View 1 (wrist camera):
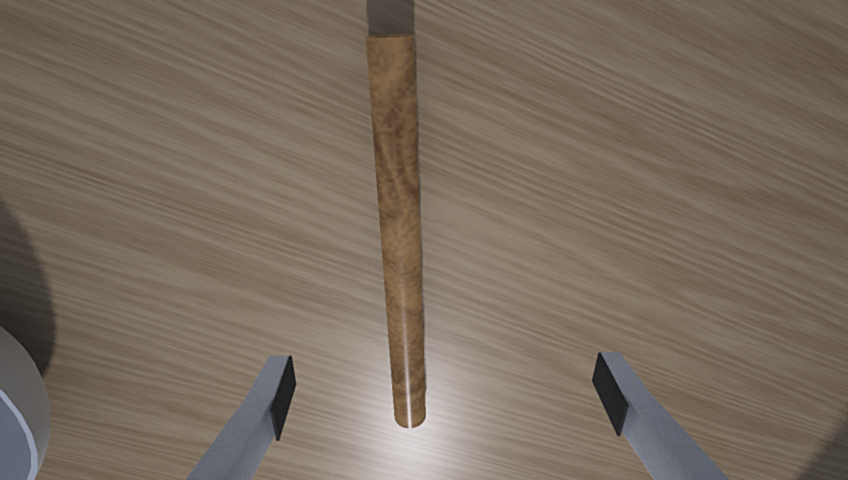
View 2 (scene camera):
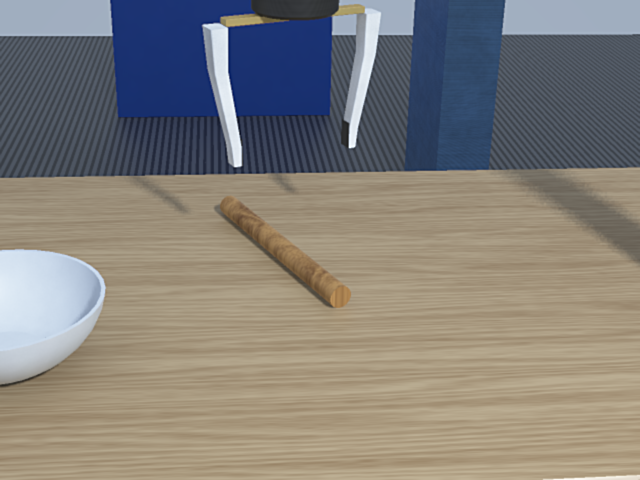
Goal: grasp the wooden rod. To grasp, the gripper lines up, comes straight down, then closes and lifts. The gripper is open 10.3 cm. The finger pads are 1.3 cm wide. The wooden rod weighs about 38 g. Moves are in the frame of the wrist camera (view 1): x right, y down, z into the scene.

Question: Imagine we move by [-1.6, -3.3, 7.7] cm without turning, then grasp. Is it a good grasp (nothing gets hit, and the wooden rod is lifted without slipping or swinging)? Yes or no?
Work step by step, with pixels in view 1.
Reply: Open fingertips: [305, 262] and [507, 260]
Their height above the table: 0.9 cm
Way in: clear.
The fingers overlap it by 1.0 cm from their tips.
Width at the pads: 1.9 cm
Once gripped, the pads press on it head-on.
Weight: about 38 g
Center of mass: [402, 265], 0.2 cm horizontally from the middle of where it's gripped
The pads can hold that.
Answer: Yes

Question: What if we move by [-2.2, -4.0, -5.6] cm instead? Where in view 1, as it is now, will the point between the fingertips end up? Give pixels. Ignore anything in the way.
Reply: [357, 255]

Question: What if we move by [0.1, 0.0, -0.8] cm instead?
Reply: [450, 374]
